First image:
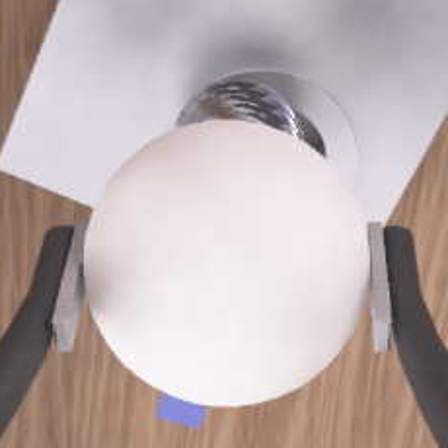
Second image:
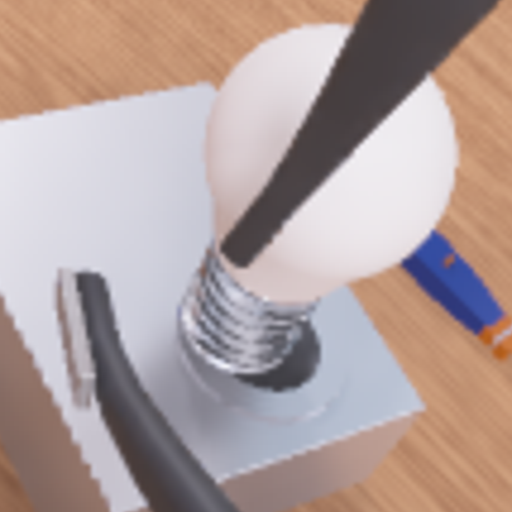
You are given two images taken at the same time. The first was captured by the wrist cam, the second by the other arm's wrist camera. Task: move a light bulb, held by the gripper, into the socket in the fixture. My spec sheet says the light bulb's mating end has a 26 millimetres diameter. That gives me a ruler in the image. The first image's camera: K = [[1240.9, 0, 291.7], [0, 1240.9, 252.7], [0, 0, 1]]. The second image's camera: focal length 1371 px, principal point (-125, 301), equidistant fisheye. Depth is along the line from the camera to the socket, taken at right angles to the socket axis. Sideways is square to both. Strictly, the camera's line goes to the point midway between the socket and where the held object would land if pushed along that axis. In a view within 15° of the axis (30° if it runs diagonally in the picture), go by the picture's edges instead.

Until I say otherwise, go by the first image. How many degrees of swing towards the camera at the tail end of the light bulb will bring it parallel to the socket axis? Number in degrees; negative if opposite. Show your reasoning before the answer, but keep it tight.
Leading end at (240, 136)
50 mm back along its center line: (228, 248)
If it were straight, that would be at (228, 248)
The difference has a component of 0.0 px towards the camera
At about 5.28 px/mm, that's 0.0 / 5.28 = 0.0 mm
Its tail end leans asin(0.0 / 50) = 0° that way
Answer: 0
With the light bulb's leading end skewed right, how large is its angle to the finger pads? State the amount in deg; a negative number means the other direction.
0
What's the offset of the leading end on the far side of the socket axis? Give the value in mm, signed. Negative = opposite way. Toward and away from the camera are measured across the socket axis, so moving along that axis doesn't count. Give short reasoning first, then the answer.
The first image: leading end at (240, 136), socket at (263, 161)
The second image: leading end at (233, 326), socket at (264, 339)
Let g be the gap along the axis, d the offset away from the first image's camera, and s the offset to the right in the first image
s ≈ -5.2 mm
In the first image it looks -4.8 mm out along the axis: 0.39 g + 0.92 d + 0.02 s = -4.8
In the second image it looks -1.3 mm out along the axis: 0.66 g - 0.18 d + 0.73 s = -1.3
Solving: g = 2.1 mm, d = -6.0 mm
Answer: -6.0
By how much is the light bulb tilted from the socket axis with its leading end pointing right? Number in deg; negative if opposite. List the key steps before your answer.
Leading end at (240, 136)
50 mm back along its center line: (228, 248)
If it were straight, that would be at (228, 248)
The difference has a component of 0.0 px right
At about 5.95 px/mm, that's 0.0 / 5.95 = 0.0 mm
Its tail end leans asin(0.0 / 50) = 0° that way
Answer: 0
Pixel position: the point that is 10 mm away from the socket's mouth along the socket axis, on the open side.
(262, 181)
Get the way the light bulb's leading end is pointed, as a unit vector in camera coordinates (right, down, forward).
[0.00, -0.46, 0.89]
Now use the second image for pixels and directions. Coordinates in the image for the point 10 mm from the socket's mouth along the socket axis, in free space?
(280, 312)
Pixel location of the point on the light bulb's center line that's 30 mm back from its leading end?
(282, 239)
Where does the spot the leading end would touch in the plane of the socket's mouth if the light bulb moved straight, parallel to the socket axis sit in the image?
(230, 332)
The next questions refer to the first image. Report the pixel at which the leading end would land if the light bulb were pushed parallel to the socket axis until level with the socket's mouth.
(240, 132)
